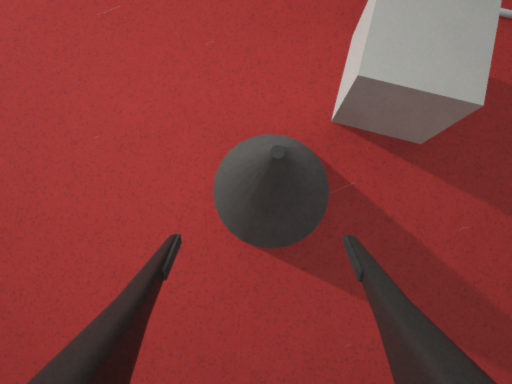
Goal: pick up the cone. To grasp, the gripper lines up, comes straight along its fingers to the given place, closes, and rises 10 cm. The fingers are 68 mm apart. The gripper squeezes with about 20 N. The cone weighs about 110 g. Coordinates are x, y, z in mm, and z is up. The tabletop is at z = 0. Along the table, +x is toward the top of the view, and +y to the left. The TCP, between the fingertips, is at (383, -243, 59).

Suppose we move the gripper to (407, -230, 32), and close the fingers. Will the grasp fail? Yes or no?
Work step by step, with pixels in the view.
Open fingertips: (172, 192) and (302, 192)
Their height above the table: 32 mm
Way in: a finger hits the cone at (305, 197).
Answer: Yes

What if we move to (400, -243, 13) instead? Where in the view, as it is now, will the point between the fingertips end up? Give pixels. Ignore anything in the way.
(261, 210)

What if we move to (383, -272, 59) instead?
(329, 238)

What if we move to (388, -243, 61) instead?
(261, 225)

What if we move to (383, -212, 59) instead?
(189, 238)

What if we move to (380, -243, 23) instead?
(261, 246)

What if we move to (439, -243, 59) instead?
(261, 113)

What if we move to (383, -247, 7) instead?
(269, 239)
